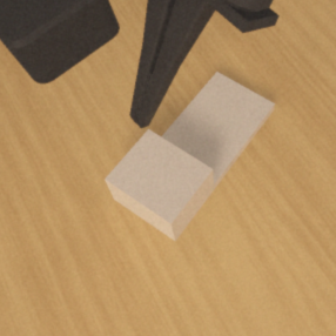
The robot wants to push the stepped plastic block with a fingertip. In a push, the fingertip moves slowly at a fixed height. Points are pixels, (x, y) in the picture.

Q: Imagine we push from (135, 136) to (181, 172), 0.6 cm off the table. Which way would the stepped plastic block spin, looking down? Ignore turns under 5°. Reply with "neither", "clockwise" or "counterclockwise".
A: neither
